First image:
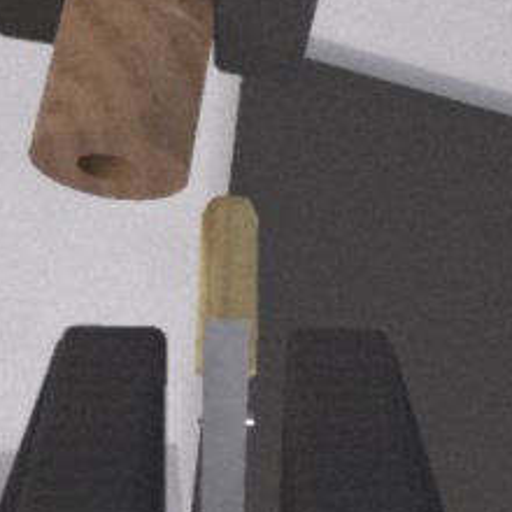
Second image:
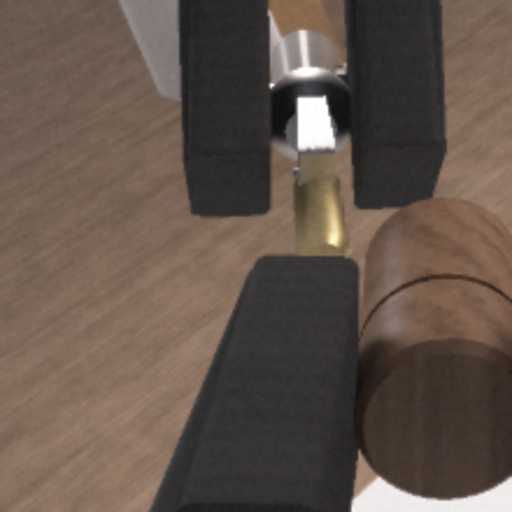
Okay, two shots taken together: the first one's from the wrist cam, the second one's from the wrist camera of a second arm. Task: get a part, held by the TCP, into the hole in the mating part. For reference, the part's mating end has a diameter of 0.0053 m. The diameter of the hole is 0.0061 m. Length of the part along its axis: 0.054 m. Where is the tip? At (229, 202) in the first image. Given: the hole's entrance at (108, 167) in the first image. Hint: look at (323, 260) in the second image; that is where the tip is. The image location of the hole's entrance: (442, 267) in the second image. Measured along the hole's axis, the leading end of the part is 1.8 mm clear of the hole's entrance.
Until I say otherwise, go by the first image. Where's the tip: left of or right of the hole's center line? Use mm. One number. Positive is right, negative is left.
11.7
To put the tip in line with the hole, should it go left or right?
left
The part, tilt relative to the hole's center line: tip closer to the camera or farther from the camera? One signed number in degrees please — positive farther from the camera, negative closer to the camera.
-0.2
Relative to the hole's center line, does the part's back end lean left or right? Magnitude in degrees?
right, 6.8°
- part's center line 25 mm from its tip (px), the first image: (223, 483)
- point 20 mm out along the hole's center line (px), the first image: (65, 379)
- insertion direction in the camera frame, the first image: [0.12, -0.85, 0.51]
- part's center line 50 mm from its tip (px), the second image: (305, 74)
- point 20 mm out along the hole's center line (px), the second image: (438, 173)
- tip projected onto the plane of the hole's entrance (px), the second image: (322, 270)
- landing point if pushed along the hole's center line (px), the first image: (232, 185)
